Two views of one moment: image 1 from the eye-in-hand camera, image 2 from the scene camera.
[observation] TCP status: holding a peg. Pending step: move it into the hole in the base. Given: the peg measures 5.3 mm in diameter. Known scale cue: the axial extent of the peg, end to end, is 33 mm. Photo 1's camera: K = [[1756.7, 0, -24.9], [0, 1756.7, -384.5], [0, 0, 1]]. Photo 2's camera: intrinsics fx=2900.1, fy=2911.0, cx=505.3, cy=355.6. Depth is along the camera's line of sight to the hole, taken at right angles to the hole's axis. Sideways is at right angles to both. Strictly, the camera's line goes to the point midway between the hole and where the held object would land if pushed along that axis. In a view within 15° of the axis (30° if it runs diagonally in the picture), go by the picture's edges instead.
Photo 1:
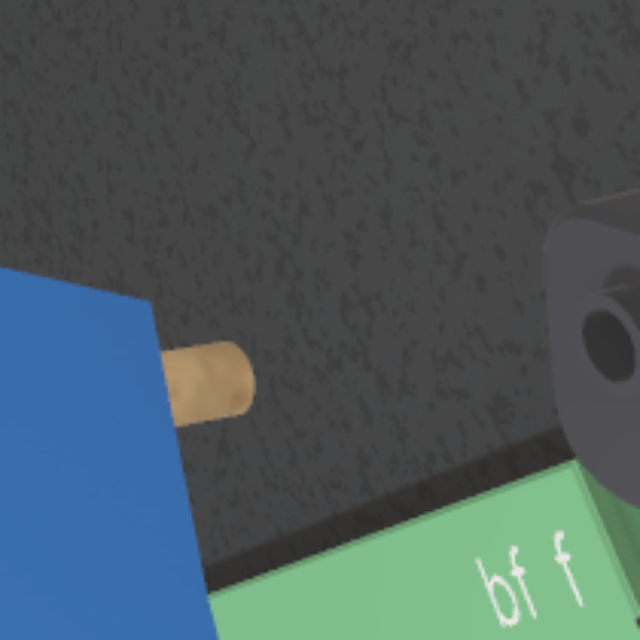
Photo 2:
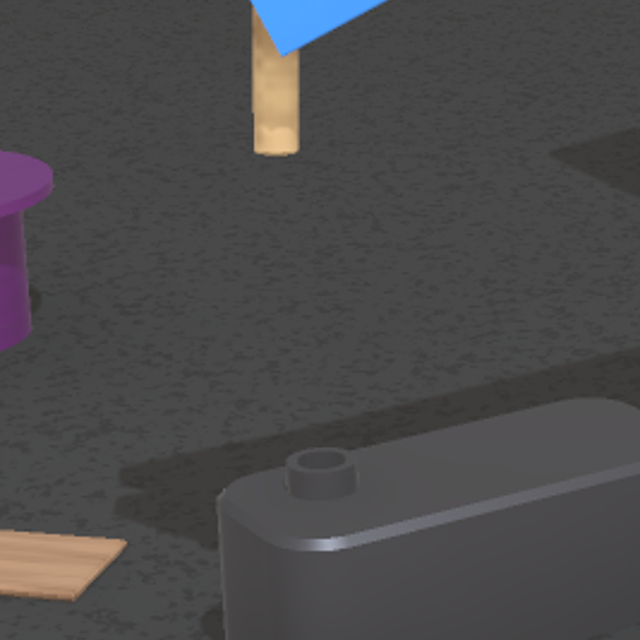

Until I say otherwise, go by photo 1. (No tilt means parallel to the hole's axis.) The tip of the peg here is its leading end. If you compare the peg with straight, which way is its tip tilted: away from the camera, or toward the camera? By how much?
Away from the camera, 9 degrees
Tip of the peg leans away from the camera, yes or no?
Yes
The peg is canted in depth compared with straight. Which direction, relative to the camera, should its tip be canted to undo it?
Toward the camera
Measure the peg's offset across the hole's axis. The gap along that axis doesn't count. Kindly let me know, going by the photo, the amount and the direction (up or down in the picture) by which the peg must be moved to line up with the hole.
Down, 5.4 mm
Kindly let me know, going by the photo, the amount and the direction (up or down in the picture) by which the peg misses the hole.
Up, 5.4 mm
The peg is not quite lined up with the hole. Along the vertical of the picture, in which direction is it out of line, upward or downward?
Upward
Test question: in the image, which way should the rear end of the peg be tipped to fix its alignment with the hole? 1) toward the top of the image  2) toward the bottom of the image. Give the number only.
2
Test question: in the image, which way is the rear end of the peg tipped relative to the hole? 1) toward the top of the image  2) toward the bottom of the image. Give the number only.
1
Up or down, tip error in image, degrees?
Down 4°
